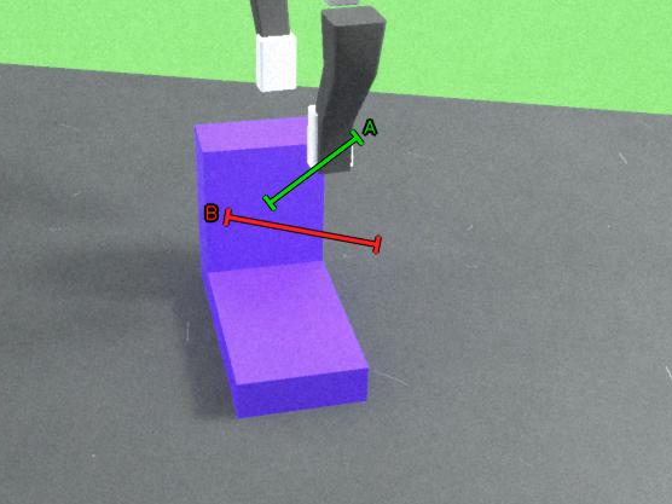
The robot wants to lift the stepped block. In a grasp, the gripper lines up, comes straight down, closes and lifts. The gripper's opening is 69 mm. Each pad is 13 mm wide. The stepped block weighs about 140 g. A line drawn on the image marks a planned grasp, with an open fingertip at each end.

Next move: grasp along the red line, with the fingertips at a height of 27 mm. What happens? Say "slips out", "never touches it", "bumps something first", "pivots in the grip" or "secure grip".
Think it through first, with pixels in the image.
Open fingertips: (227, 216) and (377, 244)
Way in: a finger hits the stepped block at (199, 127).
Answer: bumps something first
